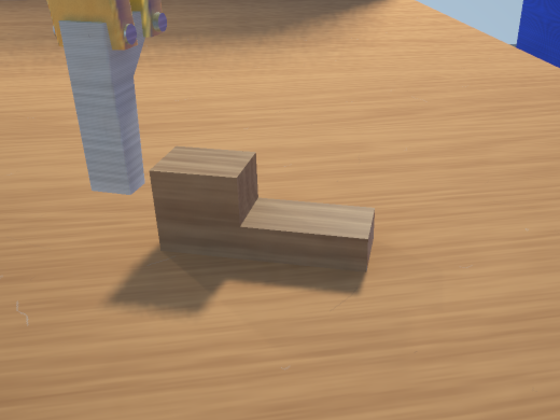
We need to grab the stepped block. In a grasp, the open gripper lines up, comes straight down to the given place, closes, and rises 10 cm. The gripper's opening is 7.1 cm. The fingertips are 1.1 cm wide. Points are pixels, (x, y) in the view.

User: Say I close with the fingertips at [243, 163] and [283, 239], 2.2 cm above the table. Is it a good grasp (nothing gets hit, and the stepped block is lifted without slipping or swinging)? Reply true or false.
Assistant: false
